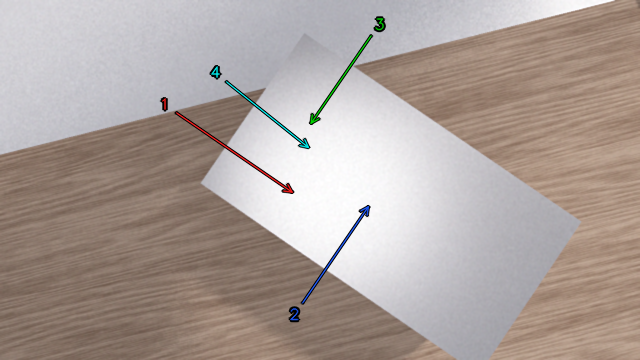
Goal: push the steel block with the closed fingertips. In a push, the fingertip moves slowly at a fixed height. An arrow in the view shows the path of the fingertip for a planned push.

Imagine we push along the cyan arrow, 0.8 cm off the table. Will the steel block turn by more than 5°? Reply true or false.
false
